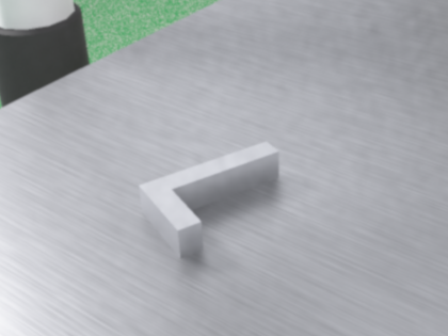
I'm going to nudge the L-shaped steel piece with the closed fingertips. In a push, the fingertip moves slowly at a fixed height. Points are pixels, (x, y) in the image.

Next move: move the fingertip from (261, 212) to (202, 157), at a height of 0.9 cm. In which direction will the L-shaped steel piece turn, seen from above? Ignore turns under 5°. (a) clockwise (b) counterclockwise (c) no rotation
b
